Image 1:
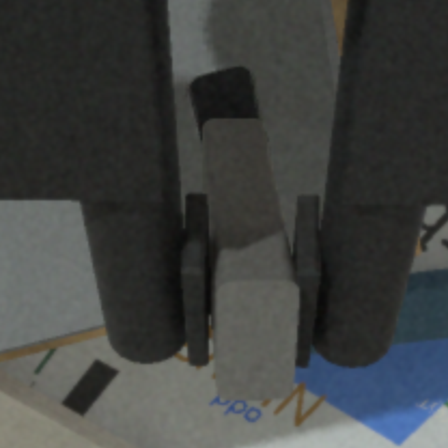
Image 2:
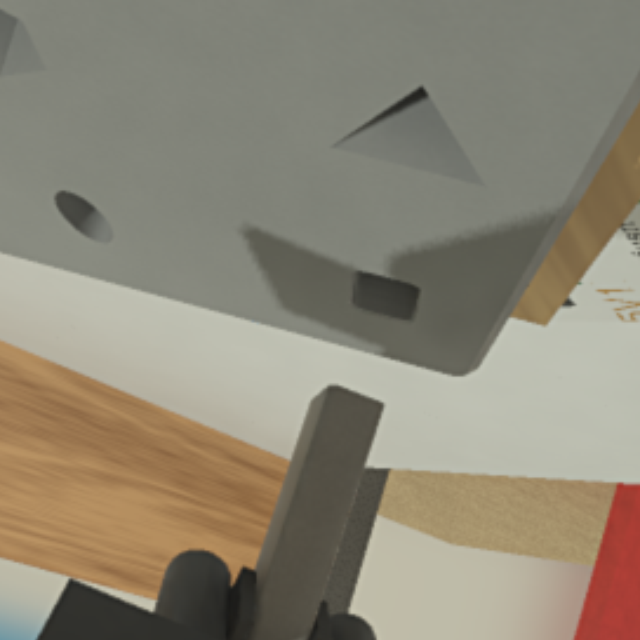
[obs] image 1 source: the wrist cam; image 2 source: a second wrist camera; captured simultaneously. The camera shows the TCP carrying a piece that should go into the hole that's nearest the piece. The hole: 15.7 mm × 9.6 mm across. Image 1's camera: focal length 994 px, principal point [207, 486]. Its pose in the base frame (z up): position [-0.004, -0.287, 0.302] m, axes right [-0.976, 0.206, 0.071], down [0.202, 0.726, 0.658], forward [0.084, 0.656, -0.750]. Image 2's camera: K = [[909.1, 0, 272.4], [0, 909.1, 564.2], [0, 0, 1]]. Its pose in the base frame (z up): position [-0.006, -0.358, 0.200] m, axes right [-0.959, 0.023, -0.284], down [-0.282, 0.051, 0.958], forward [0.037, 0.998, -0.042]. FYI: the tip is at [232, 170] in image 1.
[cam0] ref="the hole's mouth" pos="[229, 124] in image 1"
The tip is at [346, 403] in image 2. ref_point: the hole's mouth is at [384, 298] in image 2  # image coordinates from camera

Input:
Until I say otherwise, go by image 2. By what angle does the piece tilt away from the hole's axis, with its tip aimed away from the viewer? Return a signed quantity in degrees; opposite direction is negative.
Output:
1
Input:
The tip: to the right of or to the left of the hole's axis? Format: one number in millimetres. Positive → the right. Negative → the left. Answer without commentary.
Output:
-1.0
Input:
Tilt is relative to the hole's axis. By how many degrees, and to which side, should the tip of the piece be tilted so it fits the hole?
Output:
2° to the left
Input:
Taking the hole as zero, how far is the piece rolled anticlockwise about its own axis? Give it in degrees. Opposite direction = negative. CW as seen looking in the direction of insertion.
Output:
-14
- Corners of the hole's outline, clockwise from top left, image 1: [185, 81], [249, 63], [270, 164], [211, 180]
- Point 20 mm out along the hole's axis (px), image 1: [242, 180]
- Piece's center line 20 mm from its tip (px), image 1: [241, 236]
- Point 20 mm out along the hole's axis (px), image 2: [345, 429]
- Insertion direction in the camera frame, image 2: [0.28, -0.96, 0.04]
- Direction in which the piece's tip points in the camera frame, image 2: [0.31, -0.95, 0.07]
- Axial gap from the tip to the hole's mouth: 16.2 mm
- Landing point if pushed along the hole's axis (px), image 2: [377, 296]
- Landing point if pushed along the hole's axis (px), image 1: [223, 125]
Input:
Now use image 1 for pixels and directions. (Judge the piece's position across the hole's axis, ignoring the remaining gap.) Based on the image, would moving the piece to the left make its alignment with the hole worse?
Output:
Yes
